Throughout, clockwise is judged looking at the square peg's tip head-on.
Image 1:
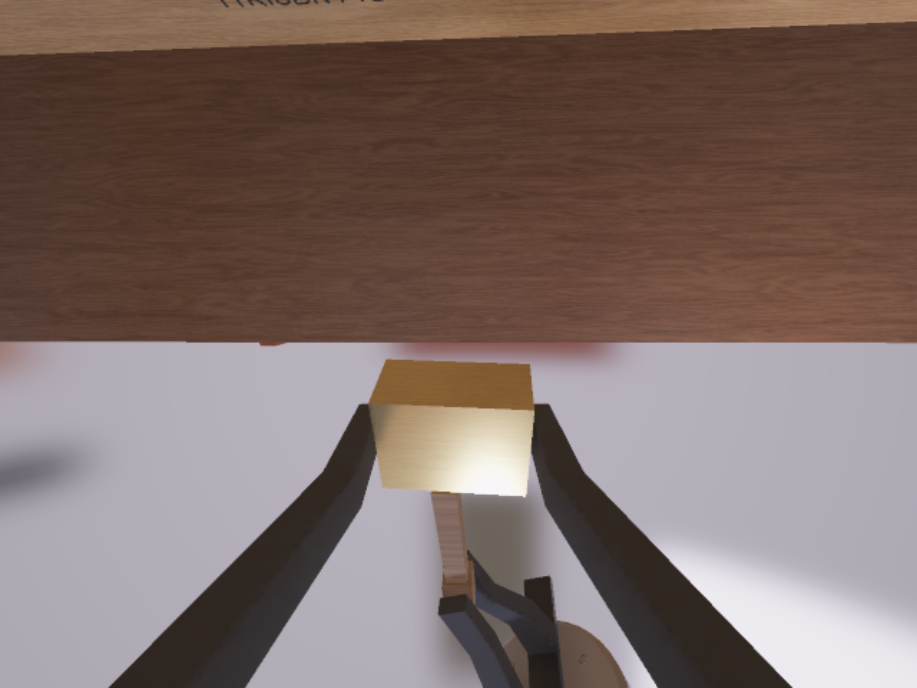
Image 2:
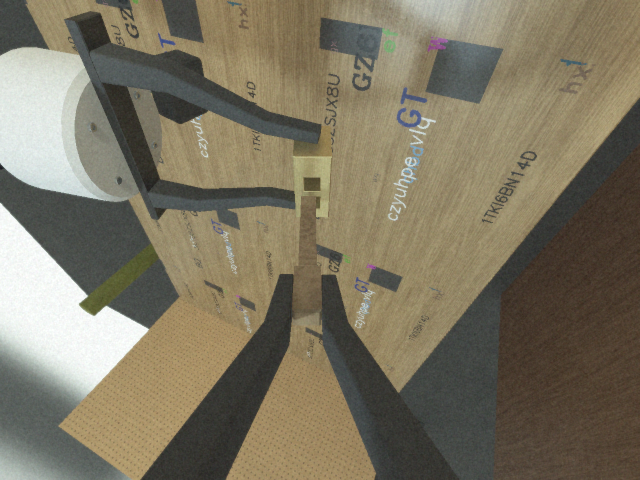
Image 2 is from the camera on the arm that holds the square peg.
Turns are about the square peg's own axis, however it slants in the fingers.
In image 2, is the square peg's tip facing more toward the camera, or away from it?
away
